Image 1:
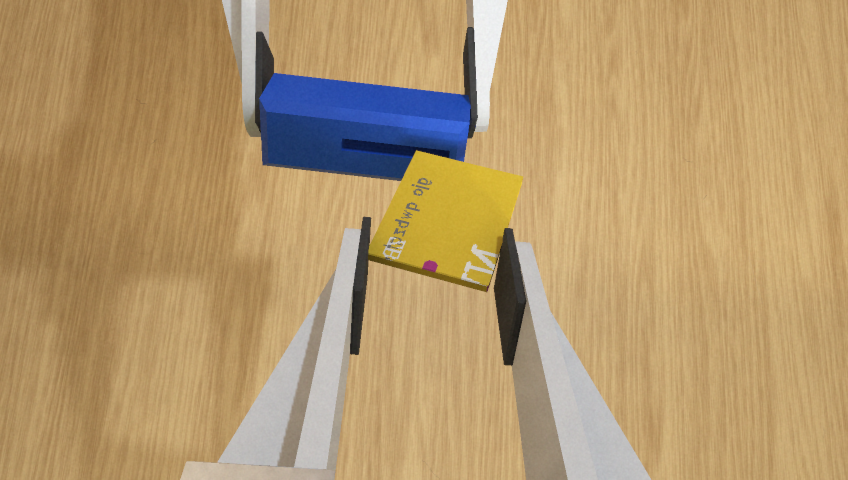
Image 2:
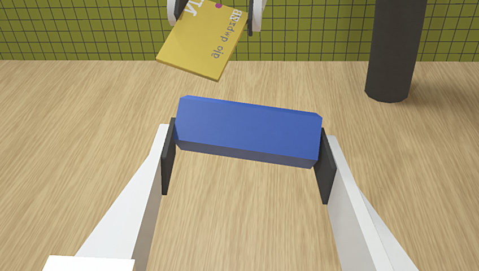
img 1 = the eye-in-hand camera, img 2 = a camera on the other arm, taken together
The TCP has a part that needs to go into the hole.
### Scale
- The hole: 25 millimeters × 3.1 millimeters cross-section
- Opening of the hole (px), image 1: (395, 150)
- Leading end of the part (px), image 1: (468, 166)
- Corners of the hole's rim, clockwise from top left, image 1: (341, 138), (450, 150), (448, 162), (341, 150)
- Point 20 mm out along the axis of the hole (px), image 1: (385, 197)
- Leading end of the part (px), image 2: (186, 70)
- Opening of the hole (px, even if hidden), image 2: (229, 106)
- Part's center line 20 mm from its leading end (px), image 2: (208, 28)
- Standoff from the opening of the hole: 9.7 mm
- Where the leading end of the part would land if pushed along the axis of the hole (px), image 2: (181, 96)
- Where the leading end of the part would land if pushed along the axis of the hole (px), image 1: (469, 144)
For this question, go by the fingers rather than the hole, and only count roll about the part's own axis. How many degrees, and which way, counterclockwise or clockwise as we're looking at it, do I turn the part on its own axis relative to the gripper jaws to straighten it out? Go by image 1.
2 degrees clockwise
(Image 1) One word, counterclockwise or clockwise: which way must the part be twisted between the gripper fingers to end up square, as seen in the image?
clockwise
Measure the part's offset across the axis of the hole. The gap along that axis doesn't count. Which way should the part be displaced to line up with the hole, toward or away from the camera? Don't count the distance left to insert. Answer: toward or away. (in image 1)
away
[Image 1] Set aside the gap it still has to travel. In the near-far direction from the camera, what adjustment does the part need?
Move it farther from the camera.
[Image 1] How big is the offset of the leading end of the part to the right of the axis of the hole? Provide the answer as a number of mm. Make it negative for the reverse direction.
16.7
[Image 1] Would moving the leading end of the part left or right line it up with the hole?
Left
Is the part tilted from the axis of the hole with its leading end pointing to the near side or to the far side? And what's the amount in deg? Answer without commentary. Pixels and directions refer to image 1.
Near side, 11°
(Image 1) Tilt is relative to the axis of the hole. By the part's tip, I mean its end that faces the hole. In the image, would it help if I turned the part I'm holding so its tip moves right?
No
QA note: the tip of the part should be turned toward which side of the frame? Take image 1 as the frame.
Left
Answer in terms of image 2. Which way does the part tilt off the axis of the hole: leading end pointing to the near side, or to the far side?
Near side
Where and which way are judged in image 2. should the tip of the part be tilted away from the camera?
yes
